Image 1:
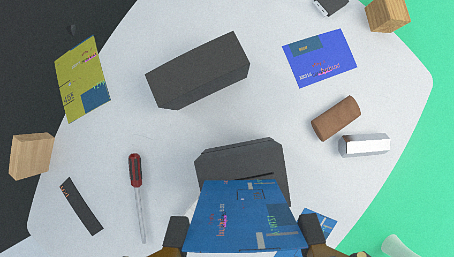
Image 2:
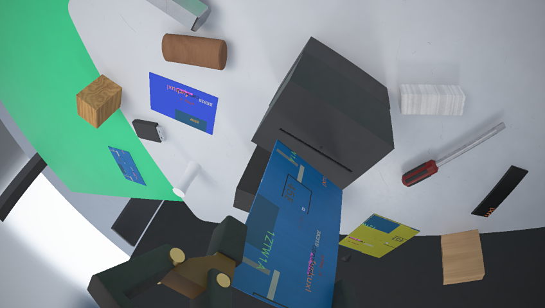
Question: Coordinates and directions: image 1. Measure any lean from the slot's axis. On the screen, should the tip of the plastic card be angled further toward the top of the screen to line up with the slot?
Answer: No
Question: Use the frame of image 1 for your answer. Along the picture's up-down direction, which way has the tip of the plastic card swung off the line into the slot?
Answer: Upward
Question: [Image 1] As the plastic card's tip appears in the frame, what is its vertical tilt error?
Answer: Tip tilted up
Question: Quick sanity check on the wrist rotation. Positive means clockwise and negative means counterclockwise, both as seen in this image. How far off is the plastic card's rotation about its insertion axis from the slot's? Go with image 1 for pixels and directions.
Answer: 10°
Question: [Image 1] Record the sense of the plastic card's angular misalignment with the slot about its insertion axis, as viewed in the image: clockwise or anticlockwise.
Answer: clockwise
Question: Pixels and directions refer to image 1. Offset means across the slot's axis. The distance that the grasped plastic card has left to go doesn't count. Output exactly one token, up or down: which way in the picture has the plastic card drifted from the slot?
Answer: up
